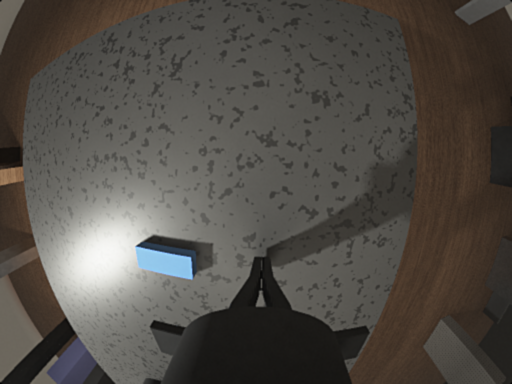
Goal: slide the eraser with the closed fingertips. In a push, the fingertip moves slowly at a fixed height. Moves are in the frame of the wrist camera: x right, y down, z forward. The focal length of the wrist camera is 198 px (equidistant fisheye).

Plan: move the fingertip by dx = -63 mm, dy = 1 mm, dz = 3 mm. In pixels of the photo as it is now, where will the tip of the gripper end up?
(188, 263)

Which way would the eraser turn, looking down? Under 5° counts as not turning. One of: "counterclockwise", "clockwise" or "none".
none

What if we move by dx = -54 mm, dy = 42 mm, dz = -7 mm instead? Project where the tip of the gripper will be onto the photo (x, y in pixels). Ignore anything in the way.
(199, 310)

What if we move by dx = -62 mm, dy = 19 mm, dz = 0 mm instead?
(190, 283)

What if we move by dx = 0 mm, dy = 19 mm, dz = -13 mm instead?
(261, 294)
